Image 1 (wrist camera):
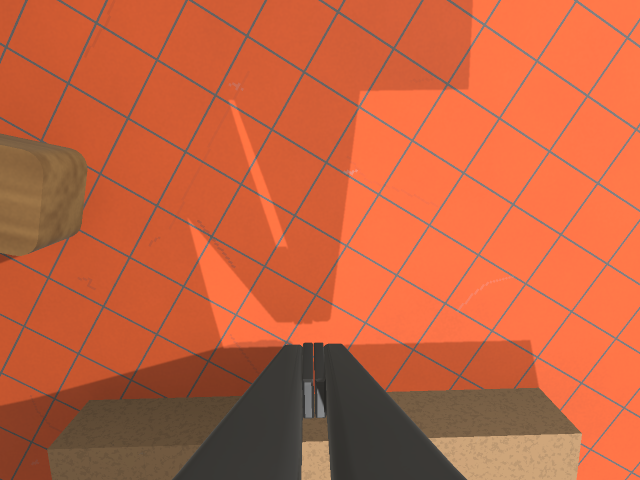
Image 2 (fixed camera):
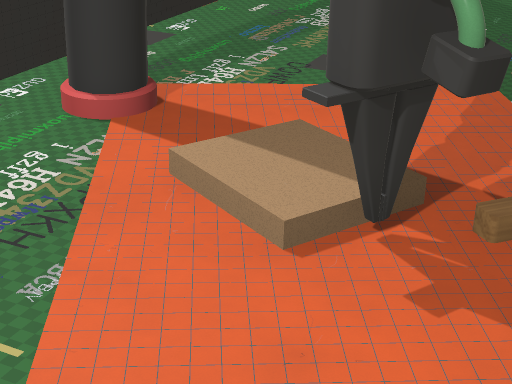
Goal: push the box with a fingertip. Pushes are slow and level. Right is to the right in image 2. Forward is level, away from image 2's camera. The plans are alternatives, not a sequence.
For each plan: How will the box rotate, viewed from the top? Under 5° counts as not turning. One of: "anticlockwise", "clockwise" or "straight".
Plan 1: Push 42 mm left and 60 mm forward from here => straight
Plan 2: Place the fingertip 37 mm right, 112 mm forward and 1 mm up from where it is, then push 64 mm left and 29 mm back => straight
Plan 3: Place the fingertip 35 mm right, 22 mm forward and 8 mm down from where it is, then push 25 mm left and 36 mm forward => anticlockwise
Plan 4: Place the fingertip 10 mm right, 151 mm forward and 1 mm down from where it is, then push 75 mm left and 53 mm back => anticlockwise
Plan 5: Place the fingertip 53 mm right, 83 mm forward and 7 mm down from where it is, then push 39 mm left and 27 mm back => clockwise
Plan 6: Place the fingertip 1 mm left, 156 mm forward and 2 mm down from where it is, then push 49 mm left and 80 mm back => straight
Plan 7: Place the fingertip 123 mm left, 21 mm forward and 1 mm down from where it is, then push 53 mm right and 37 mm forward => straight
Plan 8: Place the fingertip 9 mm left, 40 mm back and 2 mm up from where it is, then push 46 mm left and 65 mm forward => clockwise
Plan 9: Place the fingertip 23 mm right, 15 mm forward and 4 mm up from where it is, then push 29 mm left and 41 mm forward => anticlockwise
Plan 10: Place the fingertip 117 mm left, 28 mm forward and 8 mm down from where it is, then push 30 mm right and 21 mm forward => straight
